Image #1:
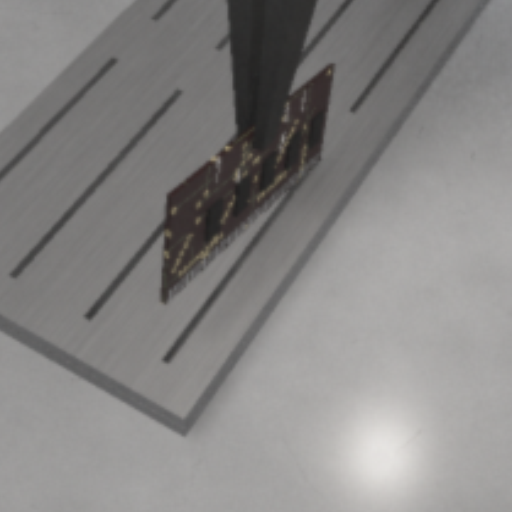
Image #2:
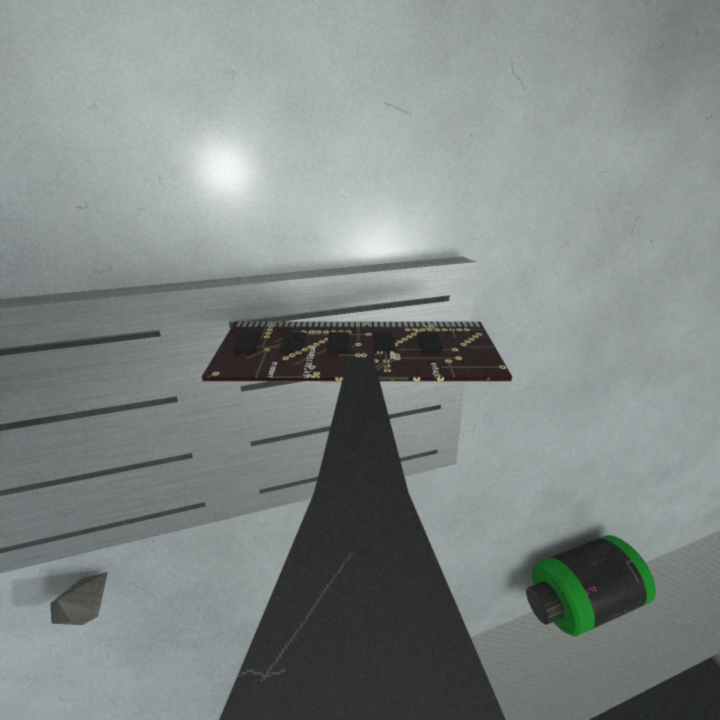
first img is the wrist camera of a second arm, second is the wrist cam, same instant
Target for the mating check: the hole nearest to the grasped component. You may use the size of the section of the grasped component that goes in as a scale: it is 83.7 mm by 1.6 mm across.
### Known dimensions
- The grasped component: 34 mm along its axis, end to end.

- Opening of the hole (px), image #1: [247, 252]
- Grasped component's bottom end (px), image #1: [248, 224]
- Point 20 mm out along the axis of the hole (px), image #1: [249, 211]
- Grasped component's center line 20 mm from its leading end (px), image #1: [255, 165]
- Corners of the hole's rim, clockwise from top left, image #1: [313, 157], [320, 160], [171, 361], [163, 357]
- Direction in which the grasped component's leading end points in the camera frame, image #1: [-0.12, 0.81, 0.58]
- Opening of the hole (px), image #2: [347, 310]
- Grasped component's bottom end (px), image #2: [357, 323]
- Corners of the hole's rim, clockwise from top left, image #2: [232, 320], [447, 295], [446, 301], [233, 327]
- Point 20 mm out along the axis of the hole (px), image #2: [363, 329]
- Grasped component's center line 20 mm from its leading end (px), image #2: [357, 353]
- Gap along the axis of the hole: 13.6 mm
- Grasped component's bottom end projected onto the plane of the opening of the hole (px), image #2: [347, 310]
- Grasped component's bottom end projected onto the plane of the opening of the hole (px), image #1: [247, 251]

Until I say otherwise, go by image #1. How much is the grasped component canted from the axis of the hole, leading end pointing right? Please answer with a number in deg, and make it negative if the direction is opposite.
-3

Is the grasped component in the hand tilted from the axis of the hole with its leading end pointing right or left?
Left

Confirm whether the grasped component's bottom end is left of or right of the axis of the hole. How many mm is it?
Left, 0.1 mm

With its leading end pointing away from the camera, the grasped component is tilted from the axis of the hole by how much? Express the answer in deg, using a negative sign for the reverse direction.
-18

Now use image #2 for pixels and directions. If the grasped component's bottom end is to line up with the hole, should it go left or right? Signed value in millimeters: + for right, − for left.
0.1

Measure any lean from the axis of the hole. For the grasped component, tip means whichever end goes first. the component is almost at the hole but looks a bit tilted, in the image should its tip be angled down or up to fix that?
its tip should be angled down.
